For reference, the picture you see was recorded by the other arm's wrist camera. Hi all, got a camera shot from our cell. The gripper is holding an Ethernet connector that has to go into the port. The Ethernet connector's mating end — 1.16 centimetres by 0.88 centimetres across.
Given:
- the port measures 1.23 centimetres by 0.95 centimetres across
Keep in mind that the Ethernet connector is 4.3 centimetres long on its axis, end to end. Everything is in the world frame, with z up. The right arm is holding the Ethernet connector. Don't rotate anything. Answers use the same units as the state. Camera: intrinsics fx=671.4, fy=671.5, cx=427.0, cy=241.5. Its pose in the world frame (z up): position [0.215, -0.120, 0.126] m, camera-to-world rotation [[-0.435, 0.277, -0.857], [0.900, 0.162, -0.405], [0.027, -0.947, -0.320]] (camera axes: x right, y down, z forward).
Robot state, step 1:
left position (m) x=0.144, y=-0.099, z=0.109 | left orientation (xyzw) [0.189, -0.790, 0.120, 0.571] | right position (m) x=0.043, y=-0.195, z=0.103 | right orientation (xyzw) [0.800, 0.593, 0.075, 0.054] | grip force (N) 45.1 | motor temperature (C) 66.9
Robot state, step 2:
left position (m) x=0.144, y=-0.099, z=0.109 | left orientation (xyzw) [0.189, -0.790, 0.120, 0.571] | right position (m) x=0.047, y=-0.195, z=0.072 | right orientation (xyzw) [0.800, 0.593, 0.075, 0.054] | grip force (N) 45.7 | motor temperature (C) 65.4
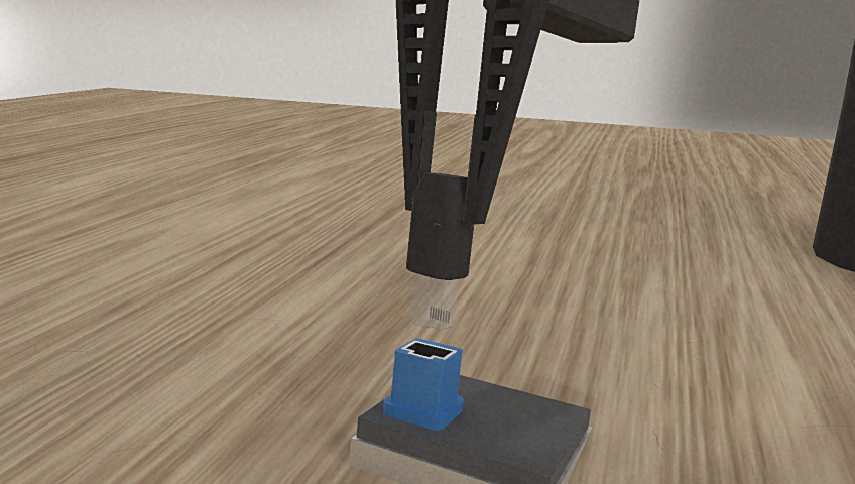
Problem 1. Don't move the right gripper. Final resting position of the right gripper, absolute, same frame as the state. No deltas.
x=0.047, y=-0.195, z=0.072
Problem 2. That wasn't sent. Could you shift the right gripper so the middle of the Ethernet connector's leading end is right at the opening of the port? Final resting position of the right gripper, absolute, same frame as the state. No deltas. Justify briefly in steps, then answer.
Now at x=0.047, y=-0.195, z=0.072
Move by x=-0.002, y=-0.001, z=-0.010
x: 0.047 - 0.002 = 0.045
y: -0.195 - 0.001 = -0.196
z: 0.072 - 0.010 = 0.062
Final answer: x=0.045, y=-0.196, z=0.062
